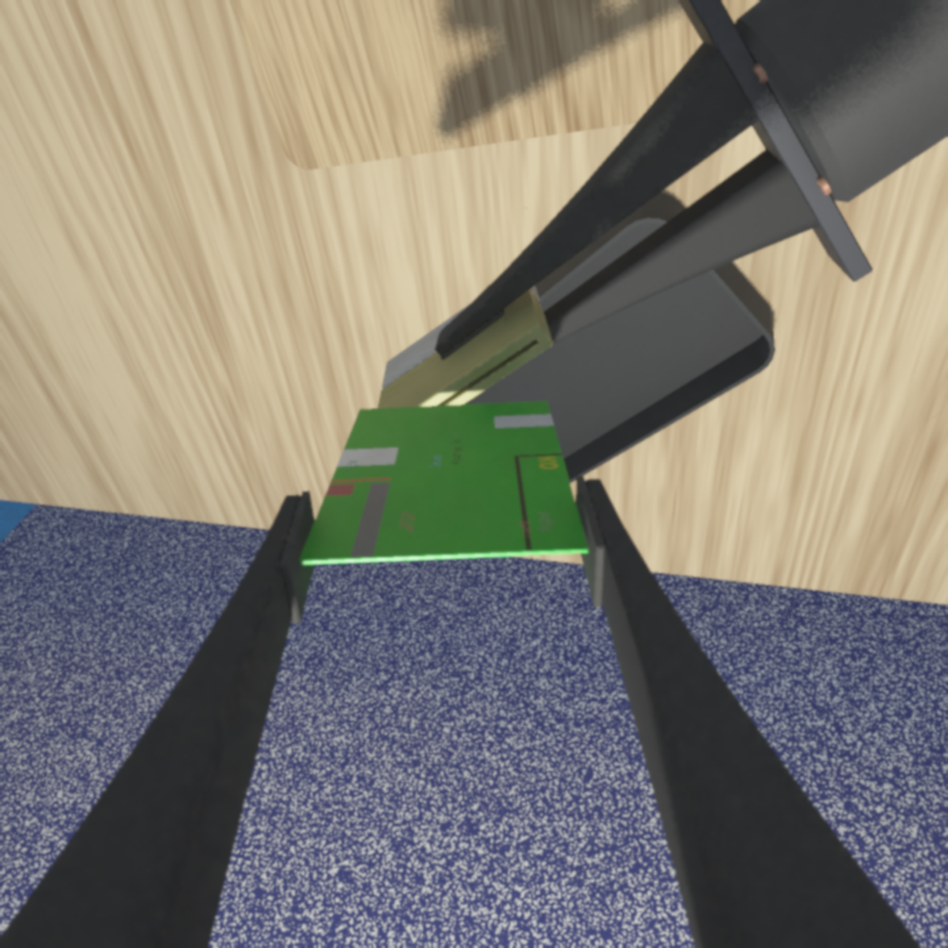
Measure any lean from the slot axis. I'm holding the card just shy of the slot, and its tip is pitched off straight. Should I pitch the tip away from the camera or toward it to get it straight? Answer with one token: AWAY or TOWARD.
TOWARD

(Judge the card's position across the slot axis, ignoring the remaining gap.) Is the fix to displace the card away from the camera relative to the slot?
No

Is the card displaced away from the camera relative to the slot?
Yes

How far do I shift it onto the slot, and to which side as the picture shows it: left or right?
1.9 mm to the right

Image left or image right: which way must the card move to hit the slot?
Image right

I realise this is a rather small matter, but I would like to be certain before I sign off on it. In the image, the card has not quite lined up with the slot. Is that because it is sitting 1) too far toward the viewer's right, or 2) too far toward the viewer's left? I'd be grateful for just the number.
2

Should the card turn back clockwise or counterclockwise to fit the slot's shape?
counterclockwise
